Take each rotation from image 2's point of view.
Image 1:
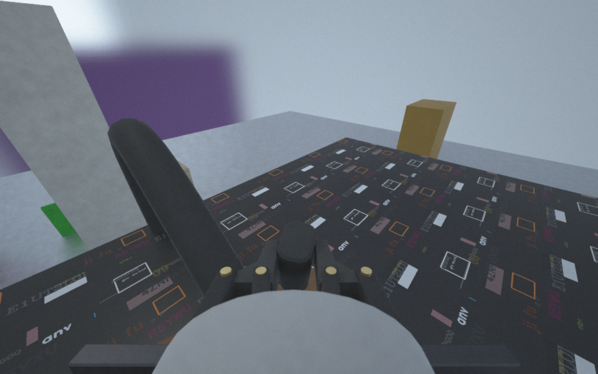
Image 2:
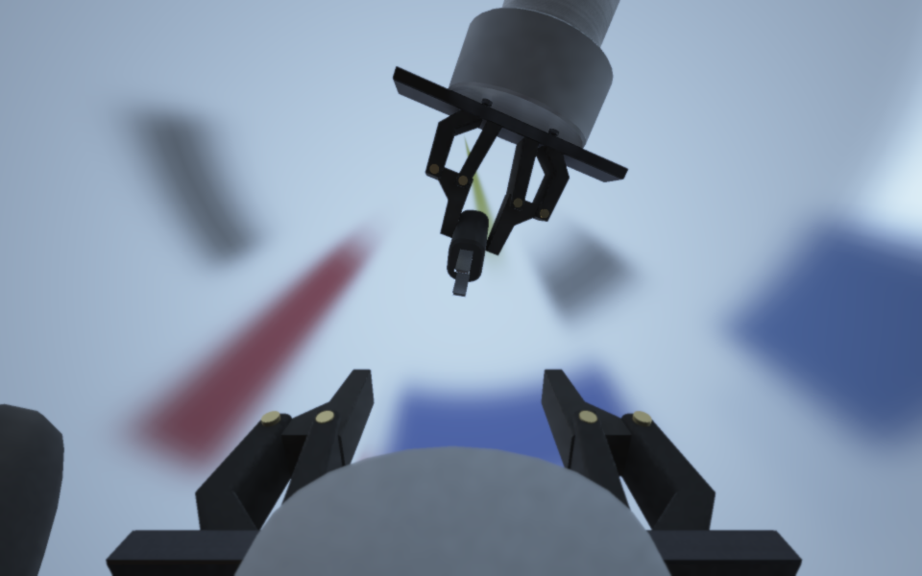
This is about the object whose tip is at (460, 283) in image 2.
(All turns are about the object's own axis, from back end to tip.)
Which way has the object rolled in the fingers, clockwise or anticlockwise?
Anticlockwise

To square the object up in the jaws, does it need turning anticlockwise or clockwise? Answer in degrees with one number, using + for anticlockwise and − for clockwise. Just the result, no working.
-14

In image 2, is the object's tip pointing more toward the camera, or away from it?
Toward
